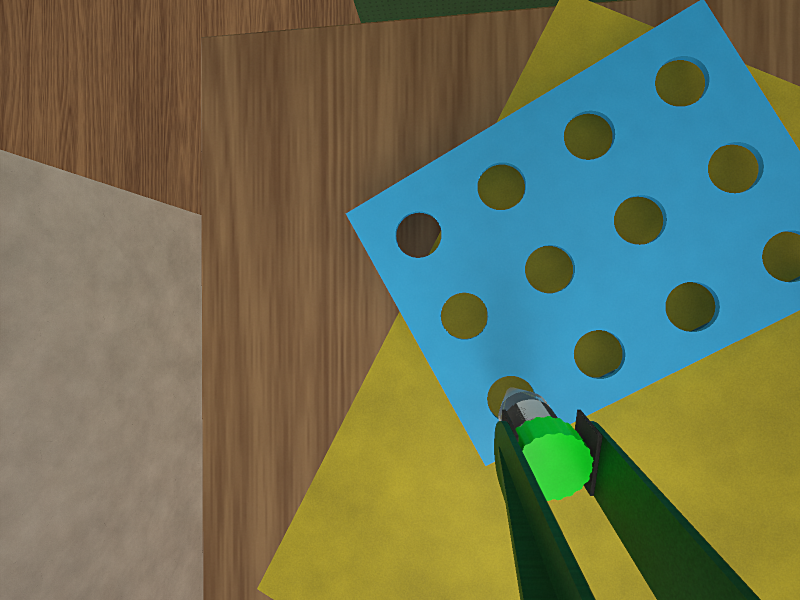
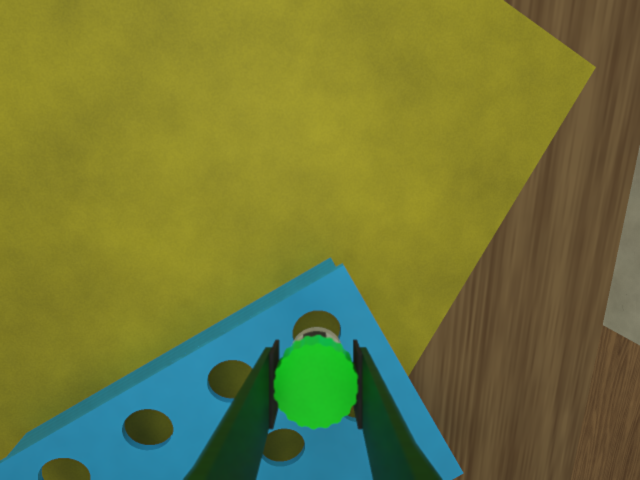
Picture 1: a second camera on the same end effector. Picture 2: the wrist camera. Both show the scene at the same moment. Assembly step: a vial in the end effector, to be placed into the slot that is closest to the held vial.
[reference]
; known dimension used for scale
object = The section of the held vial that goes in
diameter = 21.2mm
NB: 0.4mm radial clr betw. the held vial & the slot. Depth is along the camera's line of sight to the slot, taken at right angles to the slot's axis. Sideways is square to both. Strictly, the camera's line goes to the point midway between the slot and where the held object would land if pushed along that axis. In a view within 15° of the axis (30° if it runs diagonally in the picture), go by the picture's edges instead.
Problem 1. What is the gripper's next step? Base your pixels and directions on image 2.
Tilt the vial's back end 4 deg right and 16 deg to the far side, pivoting on its tip. Move the vial 1 mm right and 3 mm to the near side. Then guide it straight in.
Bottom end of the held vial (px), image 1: [511, 392]
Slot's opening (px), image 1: [511, 399]
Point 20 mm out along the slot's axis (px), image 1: [518, 411]
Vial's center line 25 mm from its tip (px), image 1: [528, 422]
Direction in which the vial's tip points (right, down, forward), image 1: [0.00, -0.26, 0.97]
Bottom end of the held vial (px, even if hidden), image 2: [317, 340]
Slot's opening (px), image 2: [316, 332]
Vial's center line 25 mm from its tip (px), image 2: [316, 358]
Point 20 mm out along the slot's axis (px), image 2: [322, 357]
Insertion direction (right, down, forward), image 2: [-0.13, -0.25, 0.96]
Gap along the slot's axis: 1 mm
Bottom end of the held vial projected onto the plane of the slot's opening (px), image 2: [316, 339]
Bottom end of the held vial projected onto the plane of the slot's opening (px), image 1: [511, 392]

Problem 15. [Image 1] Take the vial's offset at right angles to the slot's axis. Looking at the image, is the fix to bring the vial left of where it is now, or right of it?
The fix is to bring it left.

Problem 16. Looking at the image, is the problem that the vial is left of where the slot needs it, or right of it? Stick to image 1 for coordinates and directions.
It's right of it.
